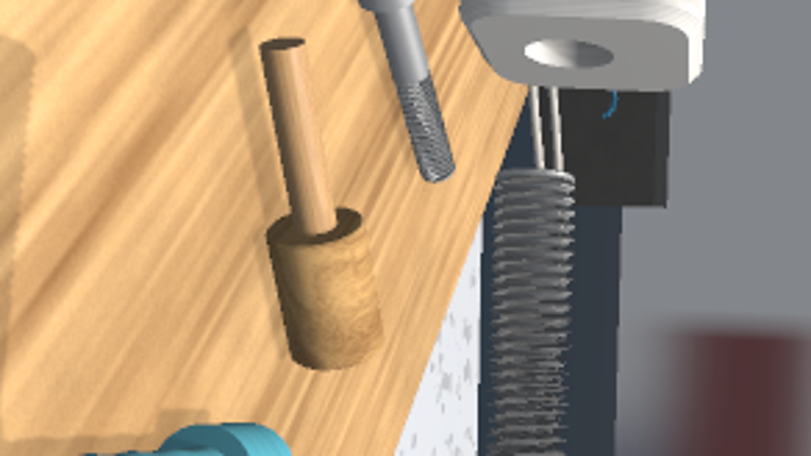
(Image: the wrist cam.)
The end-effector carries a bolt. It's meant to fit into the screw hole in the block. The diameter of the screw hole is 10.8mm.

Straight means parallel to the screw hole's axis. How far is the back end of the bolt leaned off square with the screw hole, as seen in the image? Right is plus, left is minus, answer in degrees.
2°
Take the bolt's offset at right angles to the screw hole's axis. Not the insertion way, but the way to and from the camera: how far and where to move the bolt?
1.9 mm closer to the camera
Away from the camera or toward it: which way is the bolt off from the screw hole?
away
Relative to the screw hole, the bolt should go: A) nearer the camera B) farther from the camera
A
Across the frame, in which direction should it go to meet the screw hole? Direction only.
right
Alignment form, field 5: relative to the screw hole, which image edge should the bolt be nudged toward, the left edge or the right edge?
Right edge
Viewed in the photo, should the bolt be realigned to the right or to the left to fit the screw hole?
Right
